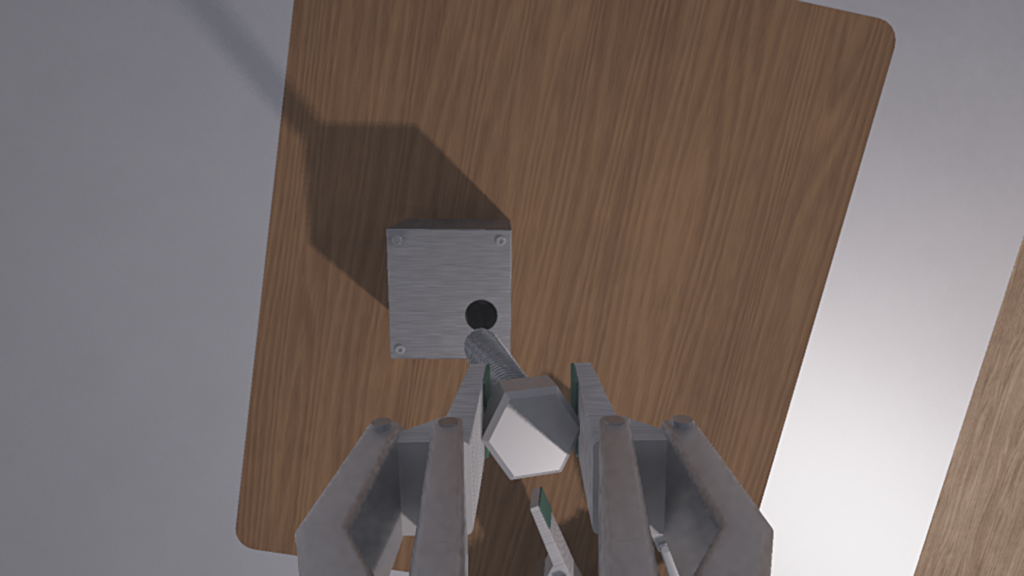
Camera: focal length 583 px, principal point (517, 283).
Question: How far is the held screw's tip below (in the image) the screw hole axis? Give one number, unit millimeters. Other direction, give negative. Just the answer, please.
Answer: 1
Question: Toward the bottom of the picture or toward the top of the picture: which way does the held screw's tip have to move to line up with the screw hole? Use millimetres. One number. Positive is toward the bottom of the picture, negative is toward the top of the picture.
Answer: -1
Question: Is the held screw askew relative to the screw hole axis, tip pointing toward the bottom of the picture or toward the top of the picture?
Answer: down
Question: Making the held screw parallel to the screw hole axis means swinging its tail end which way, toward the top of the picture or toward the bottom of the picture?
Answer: down
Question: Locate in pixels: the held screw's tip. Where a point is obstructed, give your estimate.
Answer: (481, 345)
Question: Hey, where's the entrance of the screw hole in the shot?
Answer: (481, 315)
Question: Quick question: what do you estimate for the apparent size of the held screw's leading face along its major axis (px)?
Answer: 33
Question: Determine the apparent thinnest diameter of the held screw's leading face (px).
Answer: 31
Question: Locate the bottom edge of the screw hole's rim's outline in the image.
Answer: (481, 331)
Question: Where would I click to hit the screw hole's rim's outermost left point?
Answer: (464, 315)
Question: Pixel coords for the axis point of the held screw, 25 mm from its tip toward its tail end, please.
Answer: (490, 360)
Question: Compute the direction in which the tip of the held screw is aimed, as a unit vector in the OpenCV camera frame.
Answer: [-0.20, -0.14, 0.97]
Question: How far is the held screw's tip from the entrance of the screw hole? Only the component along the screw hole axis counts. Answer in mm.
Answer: Can't tell exactly when looking along the axis: probably 42 to 73 mm. A look from the side would help.
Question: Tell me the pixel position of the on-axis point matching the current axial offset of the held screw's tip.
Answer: (477, 343)
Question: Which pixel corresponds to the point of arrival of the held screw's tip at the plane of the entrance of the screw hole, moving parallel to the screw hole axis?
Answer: (484, 316)
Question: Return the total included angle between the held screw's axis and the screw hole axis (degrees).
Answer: 11
